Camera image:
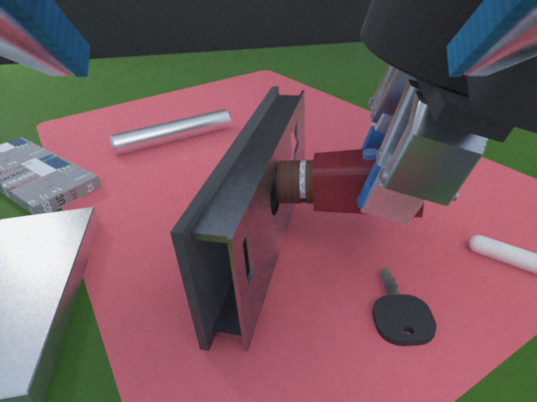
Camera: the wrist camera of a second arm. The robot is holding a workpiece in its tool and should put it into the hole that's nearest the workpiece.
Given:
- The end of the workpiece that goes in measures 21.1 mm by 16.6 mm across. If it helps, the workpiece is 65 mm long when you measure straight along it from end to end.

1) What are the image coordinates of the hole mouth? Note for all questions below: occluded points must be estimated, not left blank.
[276, 191]

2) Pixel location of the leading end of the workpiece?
[279, 182]

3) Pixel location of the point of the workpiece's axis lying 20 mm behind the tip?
[320, 181]

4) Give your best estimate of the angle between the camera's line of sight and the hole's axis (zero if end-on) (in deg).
78

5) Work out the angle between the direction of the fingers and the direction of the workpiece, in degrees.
70

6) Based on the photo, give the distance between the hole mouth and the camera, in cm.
19.3 cm

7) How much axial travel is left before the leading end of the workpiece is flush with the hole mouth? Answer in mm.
1.1 mm

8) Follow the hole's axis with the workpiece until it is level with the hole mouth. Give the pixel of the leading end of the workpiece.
[277, 182]

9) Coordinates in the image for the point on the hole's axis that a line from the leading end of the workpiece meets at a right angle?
[278, 191]

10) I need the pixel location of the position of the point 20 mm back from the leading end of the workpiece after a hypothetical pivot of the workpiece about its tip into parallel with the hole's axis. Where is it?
[320, 185]

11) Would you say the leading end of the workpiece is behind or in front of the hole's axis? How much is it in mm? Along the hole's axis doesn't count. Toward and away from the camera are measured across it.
Unclear from this view: somewhere between 2.0 mm in front and 8.0 mm behind. I'd look again from closer, or from another side.

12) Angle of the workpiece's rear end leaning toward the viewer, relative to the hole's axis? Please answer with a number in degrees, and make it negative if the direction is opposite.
-3

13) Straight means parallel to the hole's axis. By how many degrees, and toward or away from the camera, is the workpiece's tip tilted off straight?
3 degrees, toward the camera.

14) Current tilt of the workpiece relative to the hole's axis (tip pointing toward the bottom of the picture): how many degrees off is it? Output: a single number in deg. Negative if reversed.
+5

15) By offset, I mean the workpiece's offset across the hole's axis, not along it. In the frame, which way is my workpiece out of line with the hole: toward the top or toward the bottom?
top
